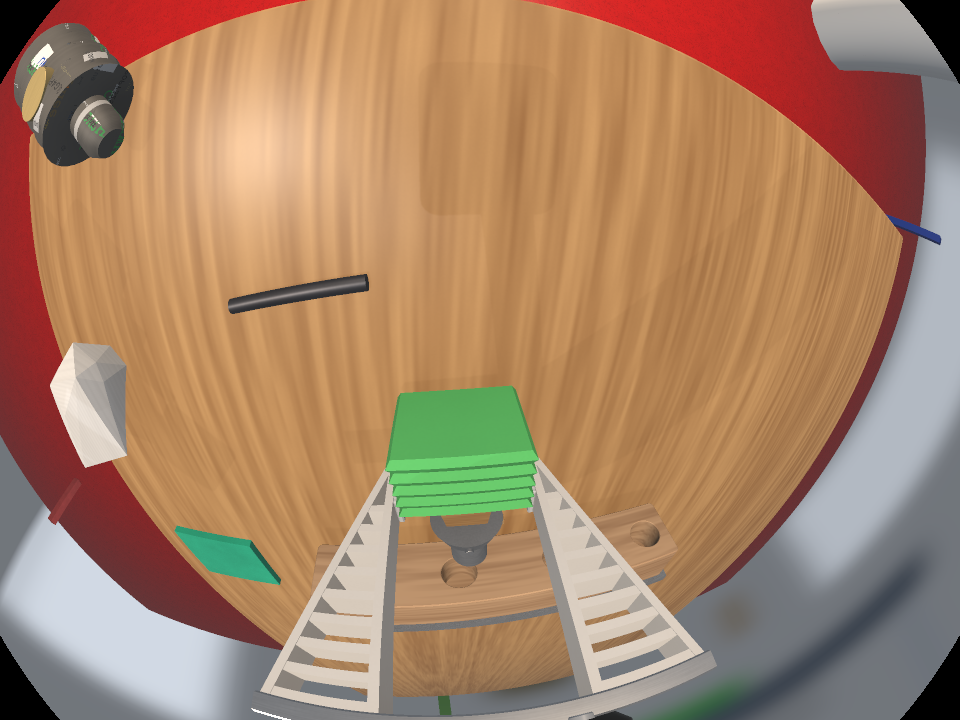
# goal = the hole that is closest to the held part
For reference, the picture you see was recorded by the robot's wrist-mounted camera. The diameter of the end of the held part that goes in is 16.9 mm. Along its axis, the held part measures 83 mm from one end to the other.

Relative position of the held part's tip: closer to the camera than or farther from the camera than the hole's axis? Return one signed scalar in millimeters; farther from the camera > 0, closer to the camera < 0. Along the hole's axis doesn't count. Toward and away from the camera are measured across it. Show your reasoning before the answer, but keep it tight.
Leading end at (469, 552), hole at (459, 571)
Gap along the axis ≈ 9.6 mm
Pushed straight in, it lands at (470, 561)
Its miss has a component of 9.6 px farther from the camera
Scale that way ≈ 1.7 px/mm
Offset = 9.6 / 1.7 = 5.6 mm
So: +5.6
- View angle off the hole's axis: 26°
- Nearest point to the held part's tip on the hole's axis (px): (458, 563)
